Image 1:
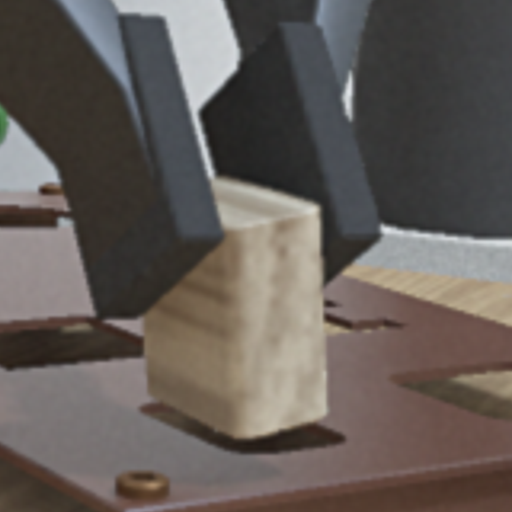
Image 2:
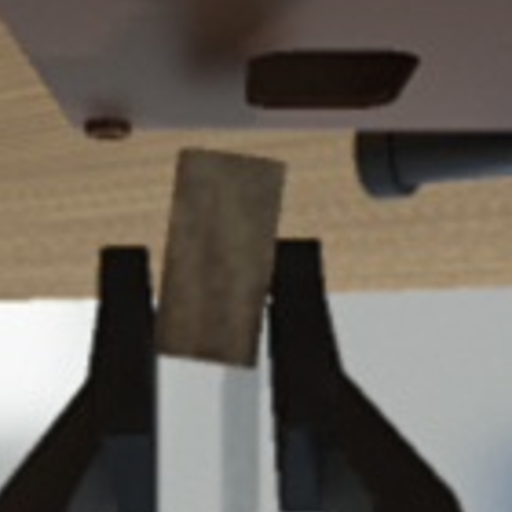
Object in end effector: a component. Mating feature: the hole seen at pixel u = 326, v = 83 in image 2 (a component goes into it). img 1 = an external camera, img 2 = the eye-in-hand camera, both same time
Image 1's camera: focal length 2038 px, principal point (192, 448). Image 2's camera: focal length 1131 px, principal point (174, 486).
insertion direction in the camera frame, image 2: [0.01, -0.99, -0.11]
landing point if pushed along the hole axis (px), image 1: (232, 461)

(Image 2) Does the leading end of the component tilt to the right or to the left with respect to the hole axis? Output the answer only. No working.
right

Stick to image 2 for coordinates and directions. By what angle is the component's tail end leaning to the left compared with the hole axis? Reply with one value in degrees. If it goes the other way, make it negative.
7.8
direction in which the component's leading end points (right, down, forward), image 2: [0.14, -0.98, -0.13]
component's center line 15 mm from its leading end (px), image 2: (215, 282)
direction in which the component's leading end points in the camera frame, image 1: [0.06, 0.93, 0.35]
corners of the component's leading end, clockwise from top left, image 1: (139, 393), (231, 370), (336, 416), (240, 443)

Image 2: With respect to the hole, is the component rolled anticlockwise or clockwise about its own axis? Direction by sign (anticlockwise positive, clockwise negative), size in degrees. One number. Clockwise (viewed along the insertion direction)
-0.9
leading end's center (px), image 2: (232, 167)
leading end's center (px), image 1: (235, 404)

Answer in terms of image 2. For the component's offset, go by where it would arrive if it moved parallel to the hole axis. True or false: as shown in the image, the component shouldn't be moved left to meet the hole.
True

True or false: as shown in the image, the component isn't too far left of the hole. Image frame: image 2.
False
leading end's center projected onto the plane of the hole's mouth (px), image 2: (232, 111)

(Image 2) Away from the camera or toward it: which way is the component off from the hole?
away

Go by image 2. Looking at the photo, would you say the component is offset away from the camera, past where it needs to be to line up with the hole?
Yes
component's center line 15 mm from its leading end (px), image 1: (228, 286)
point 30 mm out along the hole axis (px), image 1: (252, 196)
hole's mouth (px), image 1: (240, 423)

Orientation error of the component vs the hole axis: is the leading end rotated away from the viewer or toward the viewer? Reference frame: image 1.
away

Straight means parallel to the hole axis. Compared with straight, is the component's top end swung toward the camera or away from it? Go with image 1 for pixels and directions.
The top end is swung toward the camera.
